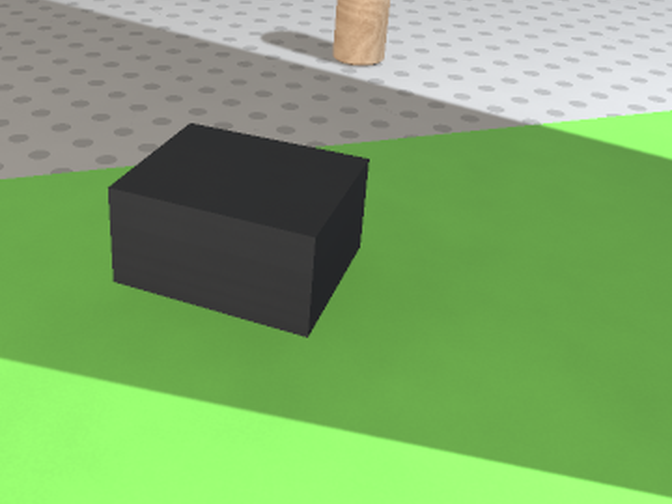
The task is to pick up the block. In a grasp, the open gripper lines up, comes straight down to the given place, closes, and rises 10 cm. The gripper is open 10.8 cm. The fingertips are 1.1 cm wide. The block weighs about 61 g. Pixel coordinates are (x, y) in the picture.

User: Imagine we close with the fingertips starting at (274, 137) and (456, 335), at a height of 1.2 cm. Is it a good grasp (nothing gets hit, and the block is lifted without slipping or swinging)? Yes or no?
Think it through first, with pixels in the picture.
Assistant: Way in: clear.
The fingers overlap it by 1.6 cm from their tips.
They meet a corner or a slope.
That's too steep for friction to hold.
Answer: No
